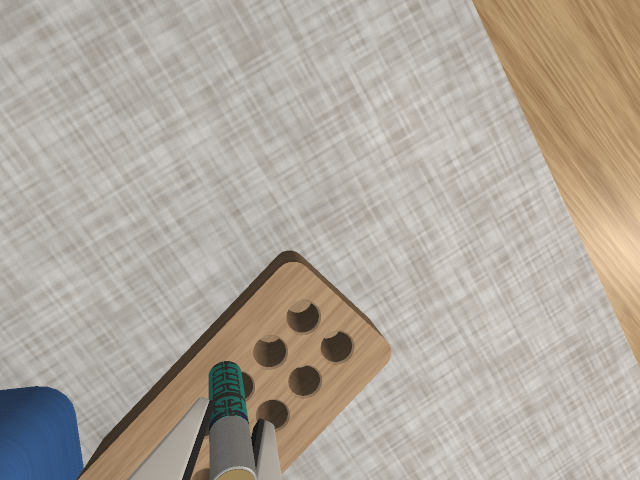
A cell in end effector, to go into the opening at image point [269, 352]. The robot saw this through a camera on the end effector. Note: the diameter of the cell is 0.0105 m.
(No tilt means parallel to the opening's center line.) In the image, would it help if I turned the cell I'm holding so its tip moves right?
Yes

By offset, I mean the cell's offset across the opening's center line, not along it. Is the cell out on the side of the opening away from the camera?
Yes

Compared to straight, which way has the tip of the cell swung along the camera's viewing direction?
Toward the camera

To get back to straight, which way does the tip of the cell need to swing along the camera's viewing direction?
Away from the camera

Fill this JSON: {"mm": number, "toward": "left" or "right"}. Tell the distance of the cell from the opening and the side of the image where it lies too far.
{"mm": 13.7, "toward": "left"}

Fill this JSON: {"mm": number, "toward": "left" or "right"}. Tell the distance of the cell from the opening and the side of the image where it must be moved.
{"mm": 13.7, "toward": "right"}

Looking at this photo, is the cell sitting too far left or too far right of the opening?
It's sitting too far left.
